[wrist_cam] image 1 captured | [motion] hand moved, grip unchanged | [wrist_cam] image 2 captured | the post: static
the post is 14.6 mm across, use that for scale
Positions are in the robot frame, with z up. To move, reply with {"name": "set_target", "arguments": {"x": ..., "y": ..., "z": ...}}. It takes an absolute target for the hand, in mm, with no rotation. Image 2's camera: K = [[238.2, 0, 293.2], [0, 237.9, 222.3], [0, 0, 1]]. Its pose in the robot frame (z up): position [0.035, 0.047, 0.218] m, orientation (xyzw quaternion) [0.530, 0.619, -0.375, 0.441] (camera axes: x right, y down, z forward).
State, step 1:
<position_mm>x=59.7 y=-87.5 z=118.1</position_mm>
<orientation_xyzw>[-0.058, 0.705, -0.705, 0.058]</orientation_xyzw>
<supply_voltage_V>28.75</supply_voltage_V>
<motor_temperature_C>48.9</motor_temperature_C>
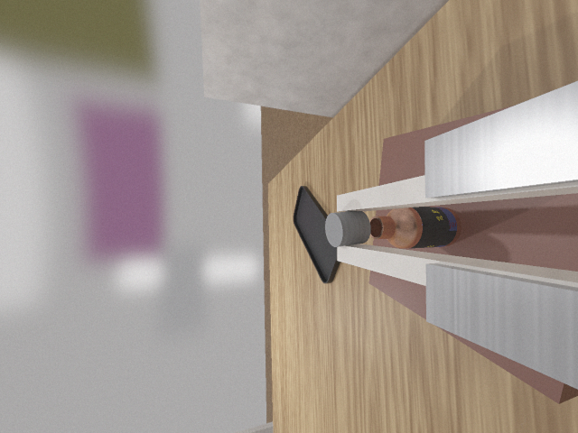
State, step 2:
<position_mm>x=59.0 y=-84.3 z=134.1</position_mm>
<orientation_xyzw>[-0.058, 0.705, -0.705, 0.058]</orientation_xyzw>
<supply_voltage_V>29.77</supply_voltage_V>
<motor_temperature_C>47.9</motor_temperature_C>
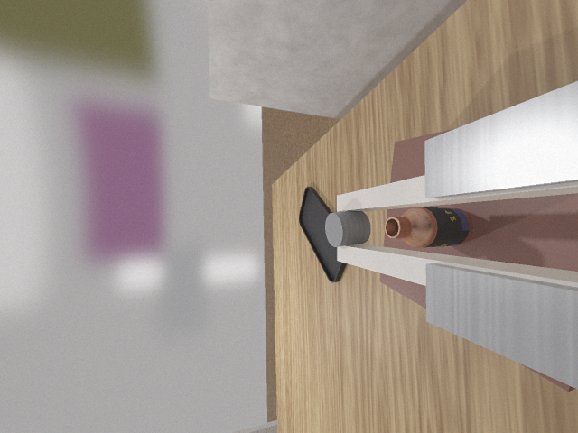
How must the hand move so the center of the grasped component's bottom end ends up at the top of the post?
{"name": "set_target", "arguments": {"x": 59.6, "y": -83.8, "z": 110.0}}

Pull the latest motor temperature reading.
47.9 C

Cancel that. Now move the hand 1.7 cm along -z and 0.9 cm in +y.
{"name": "set_target", "arguments": {"x": 59.0, "y": -75.3, "z": 117.1}}

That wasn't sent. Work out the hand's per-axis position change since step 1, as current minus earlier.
x=-0.7 y=3.2 z=16.0
